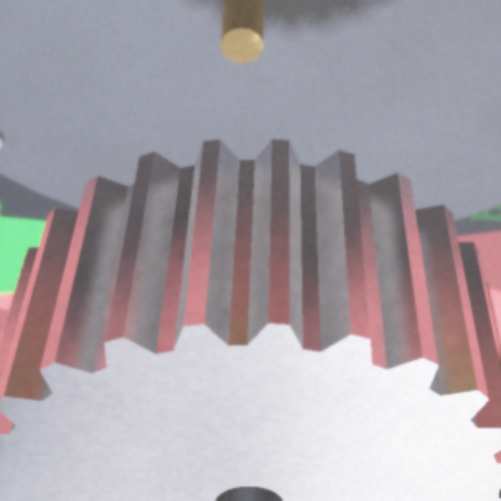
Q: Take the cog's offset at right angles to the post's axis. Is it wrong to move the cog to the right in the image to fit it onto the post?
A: Yes
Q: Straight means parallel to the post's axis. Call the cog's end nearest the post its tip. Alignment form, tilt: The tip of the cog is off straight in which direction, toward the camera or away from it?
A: The tip is off straight by 3° away from the camera.
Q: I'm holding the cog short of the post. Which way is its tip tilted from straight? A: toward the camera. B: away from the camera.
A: B
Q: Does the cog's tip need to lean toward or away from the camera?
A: It needs to lean toward the camera.
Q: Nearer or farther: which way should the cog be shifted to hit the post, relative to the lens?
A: Nearer
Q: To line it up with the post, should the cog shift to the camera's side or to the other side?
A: the camera's side
